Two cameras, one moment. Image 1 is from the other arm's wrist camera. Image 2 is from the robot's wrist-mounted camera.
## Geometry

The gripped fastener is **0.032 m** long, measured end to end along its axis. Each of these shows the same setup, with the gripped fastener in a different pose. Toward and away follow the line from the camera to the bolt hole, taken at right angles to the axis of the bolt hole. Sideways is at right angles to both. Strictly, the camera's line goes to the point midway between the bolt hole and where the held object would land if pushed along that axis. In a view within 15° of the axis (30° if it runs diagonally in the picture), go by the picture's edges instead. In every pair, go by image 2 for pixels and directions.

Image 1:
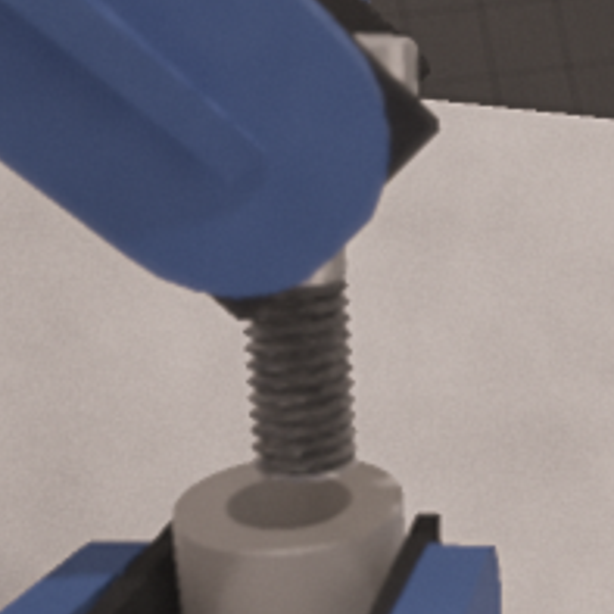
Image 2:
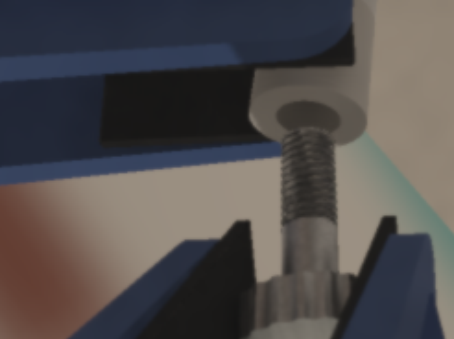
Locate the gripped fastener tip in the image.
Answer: (307, 140)
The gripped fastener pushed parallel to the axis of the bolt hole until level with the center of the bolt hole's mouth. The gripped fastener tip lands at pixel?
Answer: (309, 124)

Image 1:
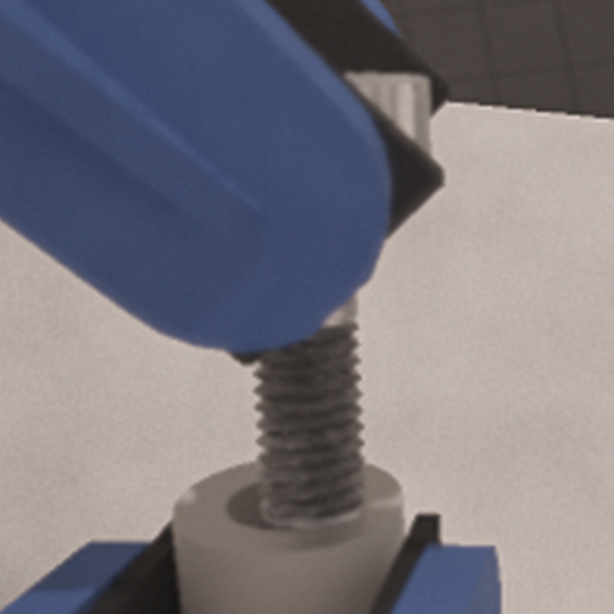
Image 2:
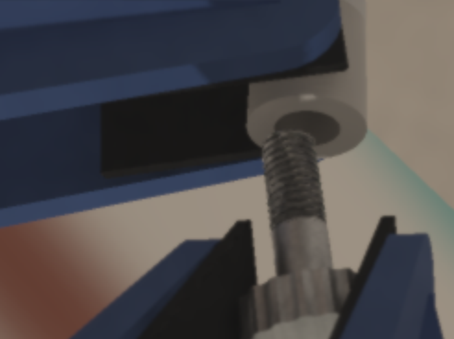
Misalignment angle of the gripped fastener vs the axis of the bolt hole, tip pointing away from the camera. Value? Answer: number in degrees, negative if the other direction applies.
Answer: 2
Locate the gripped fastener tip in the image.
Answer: (288, 142)
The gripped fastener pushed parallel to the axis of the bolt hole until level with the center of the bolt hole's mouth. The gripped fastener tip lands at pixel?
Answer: (288, 139)

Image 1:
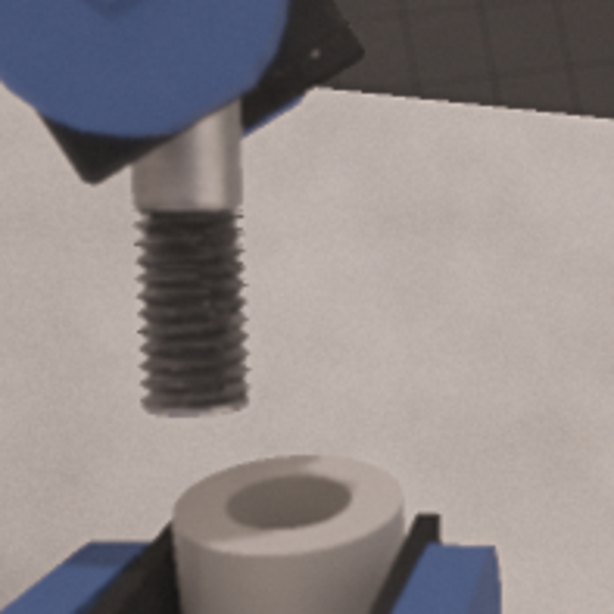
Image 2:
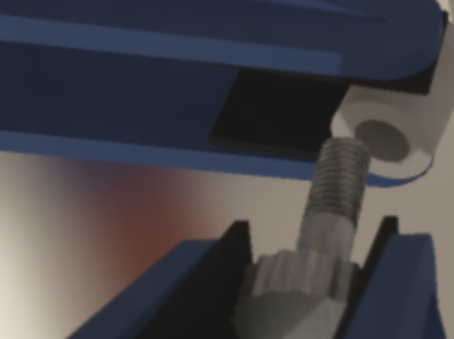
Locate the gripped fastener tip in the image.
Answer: (346, 152)
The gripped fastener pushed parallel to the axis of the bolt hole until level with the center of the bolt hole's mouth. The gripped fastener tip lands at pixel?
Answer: (366, 113)
